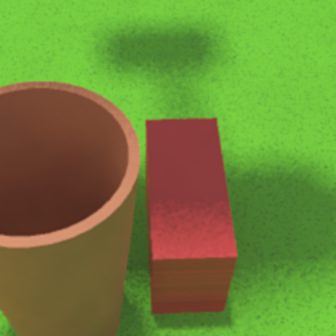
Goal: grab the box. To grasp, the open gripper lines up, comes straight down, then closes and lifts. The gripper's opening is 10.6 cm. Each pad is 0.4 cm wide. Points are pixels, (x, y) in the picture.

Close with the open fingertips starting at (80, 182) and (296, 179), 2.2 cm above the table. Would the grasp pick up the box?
Yes
